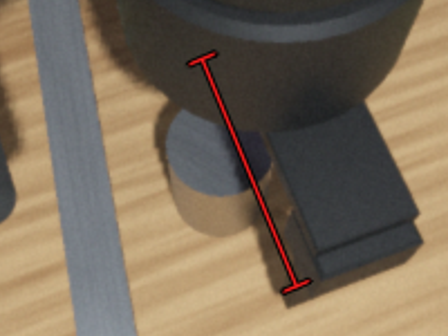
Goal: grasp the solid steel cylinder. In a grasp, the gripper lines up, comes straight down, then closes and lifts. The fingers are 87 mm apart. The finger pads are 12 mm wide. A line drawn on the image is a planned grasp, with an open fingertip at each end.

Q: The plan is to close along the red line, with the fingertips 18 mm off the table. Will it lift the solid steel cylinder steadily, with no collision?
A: Yes.
